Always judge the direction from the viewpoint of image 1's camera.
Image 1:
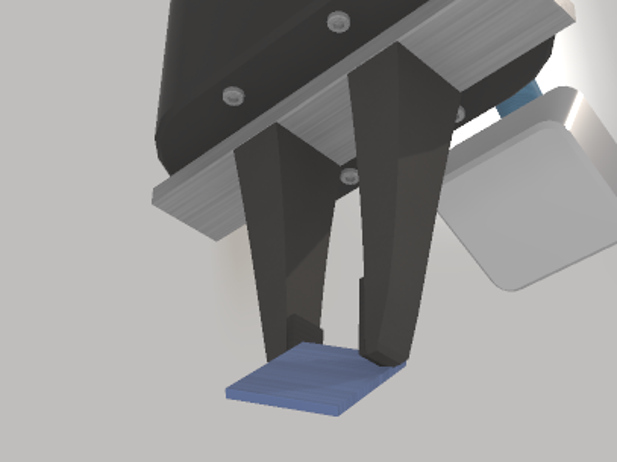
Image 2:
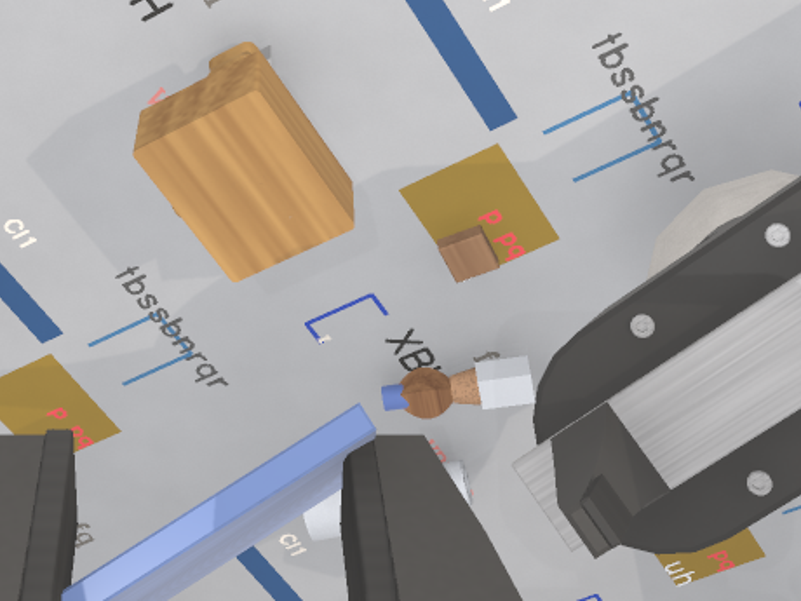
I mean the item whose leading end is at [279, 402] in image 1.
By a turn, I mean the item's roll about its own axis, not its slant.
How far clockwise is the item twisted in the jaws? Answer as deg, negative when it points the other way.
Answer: 31.1
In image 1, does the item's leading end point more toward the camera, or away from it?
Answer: toward
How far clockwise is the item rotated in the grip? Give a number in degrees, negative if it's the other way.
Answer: 31.1
